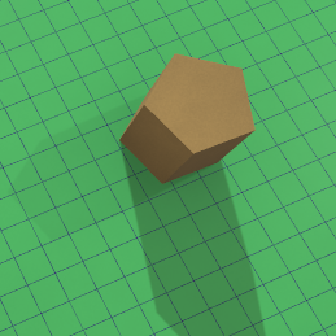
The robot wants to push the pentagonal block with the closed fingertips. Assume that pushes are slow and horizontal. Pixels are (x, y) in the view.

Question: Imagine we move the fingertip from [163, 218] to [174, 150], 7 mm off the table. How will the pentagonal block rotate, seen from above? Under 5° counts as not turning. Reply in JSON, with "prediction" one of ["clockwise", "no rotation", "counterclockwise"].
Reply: {"prediction": "no rotation"}
